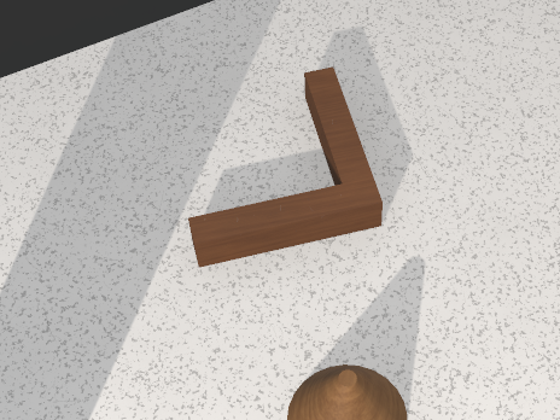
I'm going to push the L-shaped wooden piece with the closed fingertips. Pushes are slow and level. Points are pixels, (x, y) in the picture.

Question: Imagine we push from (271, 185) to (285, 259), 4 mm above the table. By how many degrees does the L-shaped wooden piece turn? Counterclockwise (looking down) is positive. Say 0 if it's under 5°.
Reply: 20
